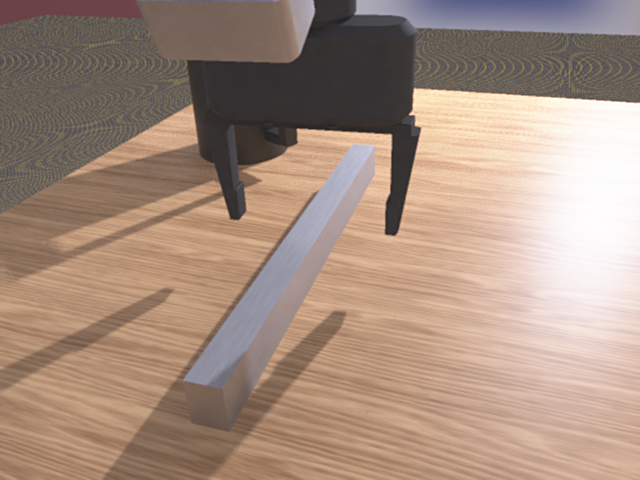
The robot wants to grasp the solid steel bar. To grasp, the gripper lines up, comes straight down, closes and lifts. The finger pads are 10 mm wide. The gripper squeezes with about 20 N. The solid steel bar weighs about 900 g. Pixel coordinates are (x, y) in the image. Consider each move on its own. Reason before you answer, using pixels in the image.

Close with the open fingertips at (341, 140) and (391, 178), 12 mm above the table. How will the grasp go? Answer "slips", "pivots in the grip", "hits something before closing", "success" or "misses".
Way in: clear.
The fingers overlap it by 13 mm from their tips.
They meet a corner or a slope.
That's too steep for friction to hold.
Answer: slips

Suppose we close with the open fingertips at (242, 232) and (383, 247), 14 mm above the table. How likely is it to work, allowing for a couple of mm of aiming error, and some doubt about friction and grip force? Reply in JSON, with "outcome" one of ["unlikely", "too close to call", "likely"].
Way in: clear.
The fingers overlap it by 10 mm from their tips.
Width at the pads: 17 mm
Once gripped, the pads press on it head-on.
Weight: about 900 g
Center of mass: (309, 244), 1 mm horizontally from the middle of where it's gripped
The pads can hold that.
Answer: {"outcome": "likely"}
